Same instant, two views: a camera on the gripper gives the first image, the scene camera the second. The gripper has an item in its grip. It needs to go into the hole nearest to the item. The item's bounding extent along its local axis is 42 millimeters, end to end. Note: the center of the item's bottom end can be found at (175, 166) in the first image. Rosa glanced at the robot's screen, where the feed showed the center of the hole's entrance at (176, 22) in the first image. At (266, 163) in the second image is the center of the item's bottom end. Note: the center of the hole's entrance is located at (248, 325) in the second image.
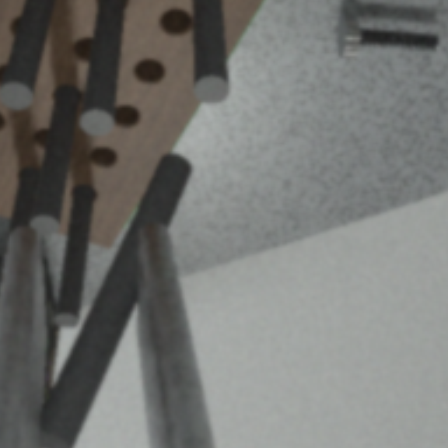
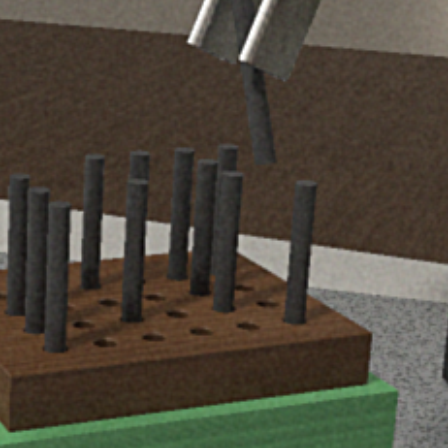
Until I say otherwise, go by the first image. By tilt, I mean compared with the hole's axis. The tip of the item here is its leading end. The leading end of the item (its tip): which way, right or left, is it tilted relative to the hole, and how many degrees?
Right, 16°

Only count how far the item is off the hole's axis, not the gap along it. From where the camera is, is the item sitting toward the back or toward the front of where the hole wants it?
front

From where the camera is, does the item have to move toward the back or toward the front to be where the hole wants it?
back
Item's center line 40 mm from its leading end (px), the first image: (58, 426)
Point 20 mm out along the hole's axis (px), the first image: (175, 97)
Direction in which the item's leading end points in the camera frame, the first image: [0.37, -0.70, 0.62]
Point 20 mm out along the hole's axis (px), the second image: (255, 238)
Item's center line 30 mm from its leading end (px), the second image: (245, 22)
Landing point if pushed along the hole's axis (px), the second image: (253, 324)
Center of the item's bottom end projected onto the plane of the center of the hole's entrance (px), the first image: (177, 14)
